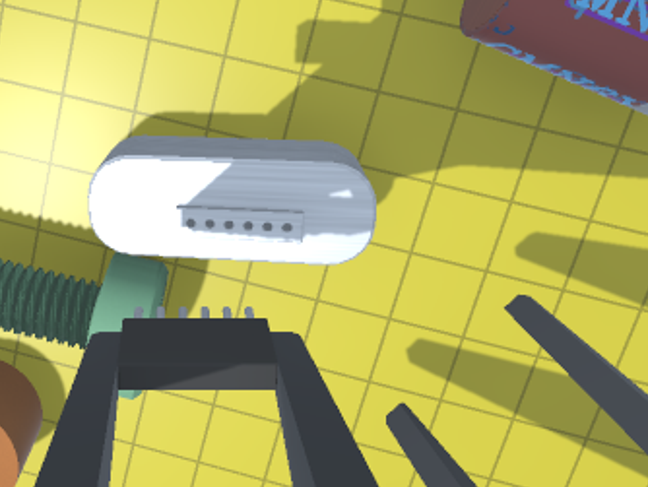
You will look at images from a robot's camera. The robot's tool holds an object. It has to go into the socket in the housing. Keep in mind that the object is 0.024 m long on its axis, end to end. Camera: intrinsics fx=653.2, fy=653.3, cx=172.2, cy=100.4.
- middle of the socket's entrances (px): (238, 225)
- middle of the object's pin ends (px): (193, 310)
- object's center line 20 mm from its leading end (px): (196, 366)
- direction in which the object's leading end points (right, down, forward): [0.00, -0.26, 0.97]
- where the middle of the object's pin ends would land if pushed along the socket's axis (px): (201, 261)
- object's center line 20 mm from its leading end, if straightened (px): (185, 361)
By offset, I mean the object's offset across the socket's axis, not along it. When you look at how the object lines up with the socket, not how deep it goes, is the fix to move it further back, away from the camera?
No
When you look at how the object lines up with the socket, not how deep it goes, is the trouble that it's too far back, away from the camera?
Yes
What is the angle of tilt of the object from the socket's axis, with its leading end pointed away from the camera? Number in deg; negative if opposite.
-2
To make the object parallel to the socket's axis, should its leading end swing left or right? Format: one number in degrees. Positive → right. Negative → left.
7
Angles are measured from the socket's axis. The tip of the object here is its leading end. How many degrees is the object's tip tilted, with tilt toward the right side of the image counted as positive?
-7°
